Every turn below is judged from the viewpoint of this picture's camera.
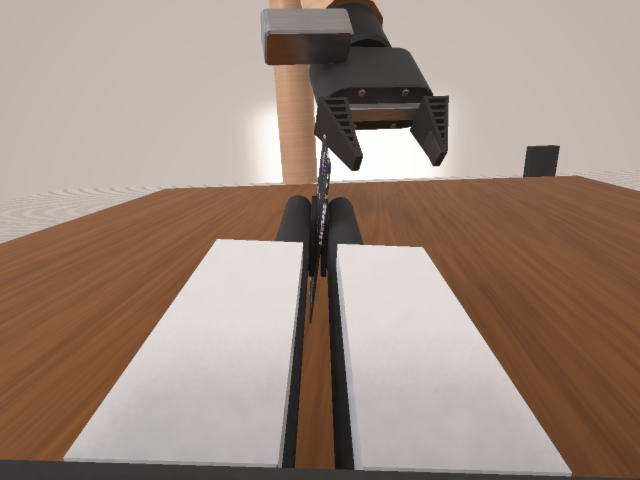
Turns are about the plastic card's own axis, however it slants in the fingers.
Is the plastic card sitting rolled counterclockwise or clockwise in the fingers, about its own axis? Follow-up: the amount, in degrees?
4° clockwise

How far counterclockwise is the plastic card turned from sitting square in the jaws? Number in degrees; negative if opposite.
-4
